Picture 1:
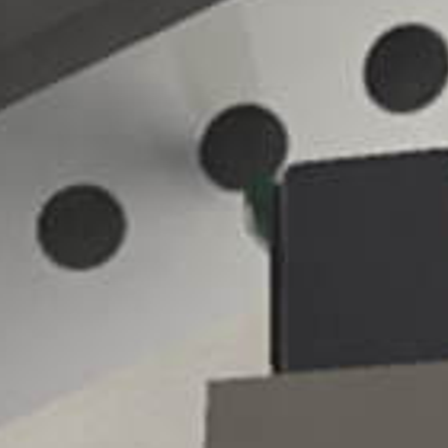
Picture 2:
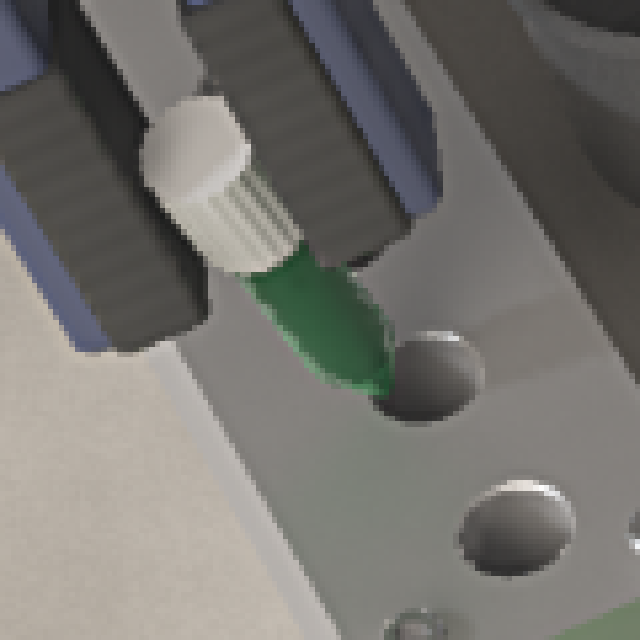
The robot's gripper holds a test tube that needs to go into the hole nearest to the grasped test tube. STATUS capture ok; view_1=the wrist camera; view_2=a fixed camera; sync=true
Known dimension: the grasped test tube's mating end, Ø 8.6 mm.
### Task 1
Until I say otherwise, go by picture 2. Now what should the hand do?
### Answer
Tilt the test tube's rear end 12.3° right and 7.3° away from the camera, pivoting on its tip. Move the test tube 4.0 mm right. Then push it straight in.
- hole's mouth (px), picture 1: [243, 148]
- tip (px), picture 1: [250, 181]
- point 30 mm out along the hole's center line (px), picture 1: [322, 227]
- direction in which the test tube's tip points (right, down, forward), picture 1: [-0.32, -0.52, 0.79]
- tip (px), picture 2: [382, 386]
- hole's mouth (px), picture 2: [424, 377]
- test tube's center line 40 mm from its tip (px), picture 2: [206, 162]
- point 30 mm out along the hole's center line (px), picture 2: [355, 155]
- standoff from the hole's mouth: 0.4 mm
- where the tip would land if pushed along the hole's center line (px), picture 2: [383, 389]
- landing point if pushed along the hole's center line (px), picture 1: [249, 180]
